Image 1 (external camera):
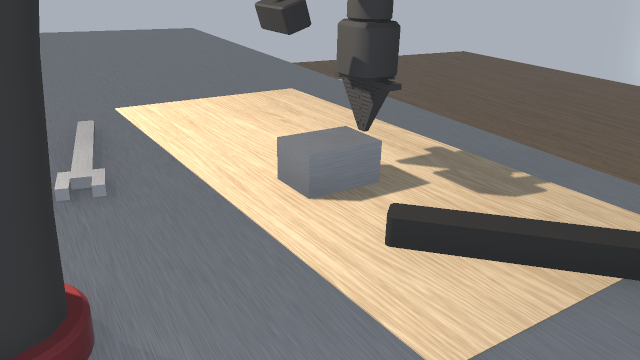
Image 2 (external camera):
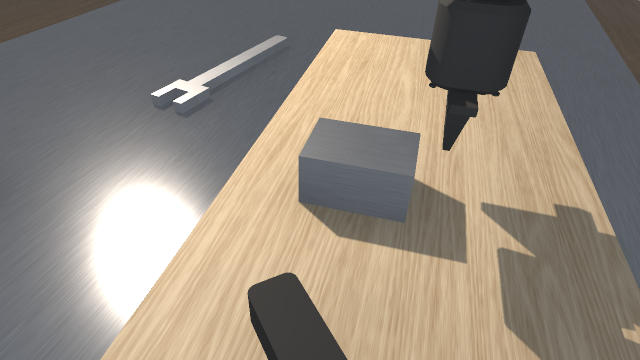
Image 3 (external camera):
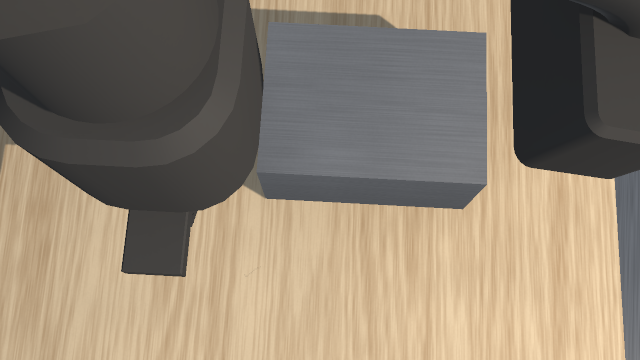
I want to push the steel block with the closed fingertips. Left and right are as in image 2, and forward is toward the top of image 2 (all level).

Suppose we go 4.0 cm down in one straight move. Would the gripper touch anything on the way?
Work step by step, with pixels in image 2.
Path of the gripper's tip: [445, 147] to [435, 189]
Height above the table: 3.4 cm to -0.6 cm
After 3.4 cm, a finger hits the table at [433, 182].
Answer: Yes
